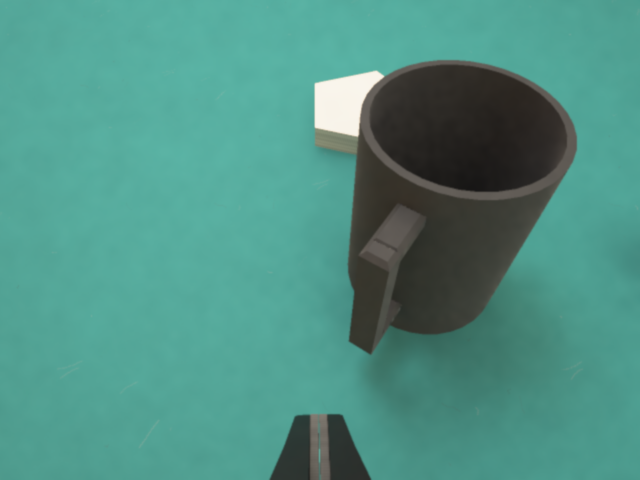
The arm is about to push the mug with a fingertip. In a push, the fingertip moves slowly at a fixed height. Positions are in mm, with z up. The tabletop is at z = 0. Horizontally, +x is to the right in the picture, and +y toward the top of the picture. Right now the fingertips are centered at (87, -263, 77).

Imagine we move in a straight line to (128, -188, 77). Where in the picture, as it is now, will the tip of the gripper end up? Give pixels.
(423, 220)

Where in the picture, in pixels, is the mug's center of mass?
(429, 226)

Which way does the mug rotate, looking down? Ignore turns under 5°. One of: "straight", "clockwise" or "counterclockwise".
straight
